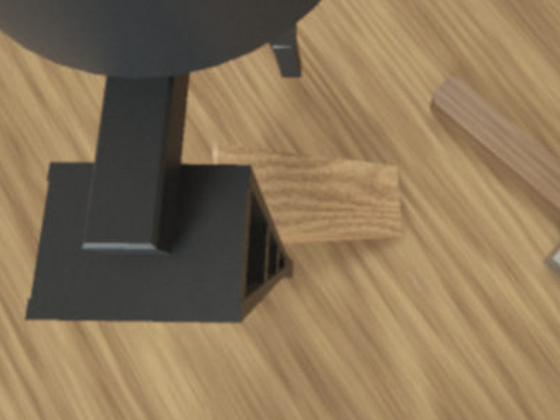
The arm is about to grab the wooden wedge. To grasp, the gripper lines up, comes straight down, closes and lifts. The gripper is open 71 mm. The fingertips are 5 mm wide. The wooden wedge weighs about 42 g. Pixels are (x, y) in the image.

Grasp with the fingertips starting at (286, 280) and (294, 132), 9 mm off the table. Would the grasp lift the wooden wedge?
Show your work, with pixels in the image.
Way in: clear.
The fingers overlap it by 27 mm from their tips.
Width at the pads: 35 mm
Once gripped, the pads press on it about 5° from head-on.
Weight: about 42 g
Center of mass: (292, 200), 2 mm horizontally from the middle of where it's gripped
The pads can hold that.
Answer: Yes.
